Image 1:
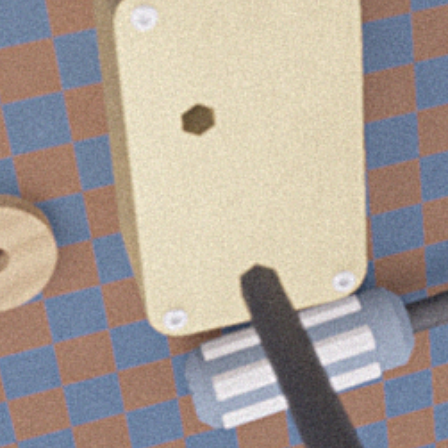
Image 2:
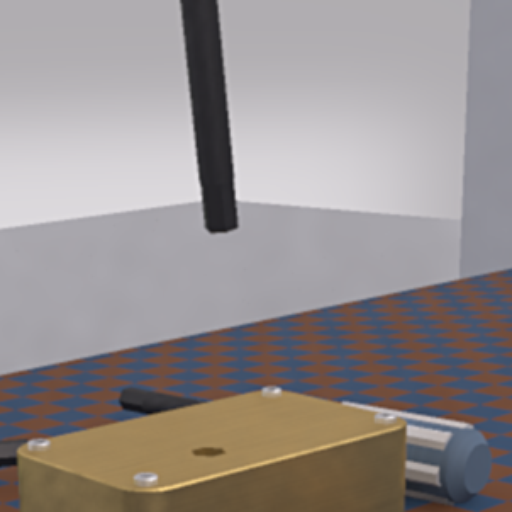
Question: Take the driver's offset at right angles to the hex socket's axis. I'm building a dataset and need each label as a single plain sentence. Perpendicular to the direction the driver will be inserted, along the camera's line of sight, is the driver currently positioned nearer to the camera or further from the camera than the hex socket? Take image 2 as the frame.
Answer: It is positioned further from the camera.
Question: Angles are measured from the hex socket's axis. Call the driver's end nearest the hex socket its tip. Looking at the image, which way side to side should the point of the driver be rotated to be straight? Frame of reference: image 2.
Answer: Left
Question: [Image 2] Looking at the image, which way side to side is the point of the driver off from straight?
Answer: Right
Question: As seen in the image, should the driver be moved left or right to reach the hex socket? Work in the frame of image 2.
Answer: Left
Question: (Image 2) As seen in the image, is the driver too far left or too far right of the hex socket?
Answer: Too far right
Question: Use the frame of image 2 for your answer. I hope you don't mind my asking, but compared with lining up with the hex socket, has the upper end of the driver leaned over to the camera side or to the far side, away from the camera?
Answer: Camera side
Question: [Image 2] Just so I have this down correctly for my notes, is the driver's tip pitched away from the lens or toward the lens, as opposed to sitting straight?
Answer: Away
